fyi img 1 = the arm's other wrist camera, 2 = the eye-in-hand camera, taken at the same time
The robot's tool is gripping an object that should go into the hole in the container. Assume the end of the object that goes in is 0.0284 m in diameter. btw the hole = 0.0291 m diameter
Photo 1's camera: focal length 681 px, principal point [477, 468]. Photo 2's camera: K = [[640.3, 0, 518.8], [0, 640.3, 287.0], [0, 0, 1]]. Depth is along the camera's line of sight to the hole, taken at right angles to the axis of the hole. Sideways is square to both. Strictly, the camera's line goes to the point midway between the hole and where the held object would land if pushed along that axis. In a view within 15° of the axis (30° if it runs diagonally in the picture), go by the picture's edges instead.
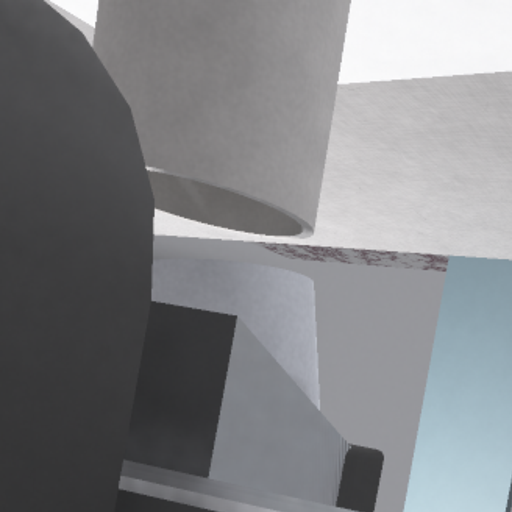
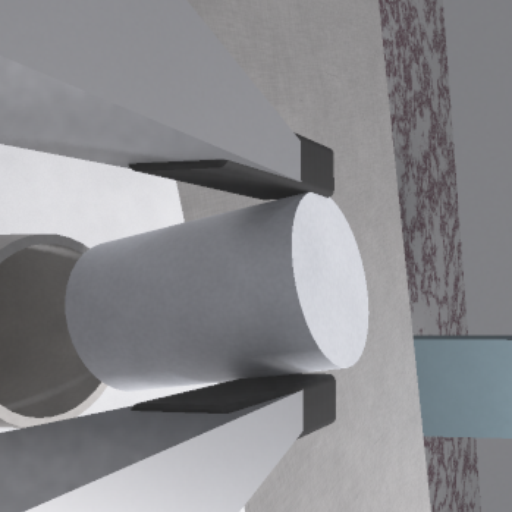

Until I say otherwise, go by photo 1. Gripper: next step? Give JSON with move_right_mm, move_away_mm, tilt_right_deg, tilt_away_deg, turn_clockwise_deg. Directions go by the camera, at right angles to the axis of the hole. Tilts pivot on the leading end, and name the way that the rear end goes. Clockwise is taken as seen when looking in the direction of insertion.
{"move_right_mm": -4.8, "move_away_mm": -3.6, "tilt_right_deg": -9, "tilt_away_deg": 4, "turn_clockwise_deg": 0}
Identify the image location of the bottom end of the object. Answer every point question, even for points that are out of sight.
[227, 277]
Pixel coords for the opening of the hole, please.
[202, 205]
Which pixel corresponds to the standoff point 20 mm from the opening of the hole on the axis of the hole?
[183, 340]
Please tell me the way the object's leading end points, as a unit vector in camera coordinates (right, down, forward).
[0.02, -1.00, -0.08]
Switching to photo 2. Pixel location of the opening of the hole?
[54, 330]
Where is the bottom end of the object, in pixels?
[127, 316]
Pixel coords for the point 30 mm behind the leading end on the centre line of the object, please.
[288, 287]
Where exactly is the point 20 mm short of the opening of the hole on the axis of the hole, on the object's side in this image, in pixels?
[162, 330]
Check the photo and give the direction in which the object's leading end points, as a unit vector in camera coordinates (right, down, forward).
[-0.98, 0.17, 0.11]
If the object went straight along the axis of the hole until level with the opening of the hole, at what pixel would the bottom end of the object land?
[80, 316]
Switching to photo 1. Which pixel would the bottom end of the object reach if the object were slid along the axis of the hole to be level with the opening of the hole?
[235, 219]
